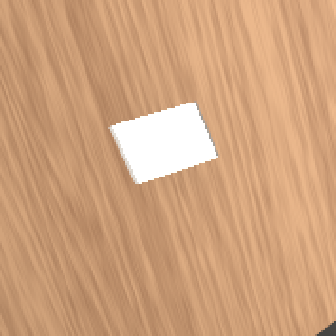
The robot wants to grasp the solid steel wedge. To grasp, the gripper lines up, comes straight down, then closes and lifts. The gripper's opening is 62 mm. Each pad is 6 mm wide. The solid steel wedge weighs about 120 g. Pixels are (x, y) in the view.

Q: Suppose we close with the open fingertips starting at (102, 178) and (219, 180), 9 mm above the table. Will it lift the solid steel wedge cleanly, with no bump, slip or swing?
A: No.
